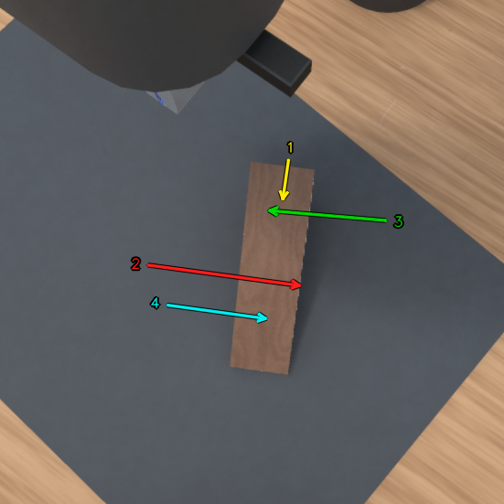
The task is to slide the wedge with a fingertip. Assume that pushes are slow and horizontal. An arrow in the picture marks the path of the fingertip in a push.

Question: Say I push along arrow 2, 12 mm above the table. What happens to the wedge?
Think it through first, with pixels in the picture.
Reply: The push goes from (148, 265) to (299, 285).
In the picture, it goes mostly right.
The center of mass is at (274, 249).
The push's line passes below the center of mass.
Pushing right, below the center of mass, turns it counterclockwise.
Answer: It slides, and turns counterclockwise by about 50° (seen from above).
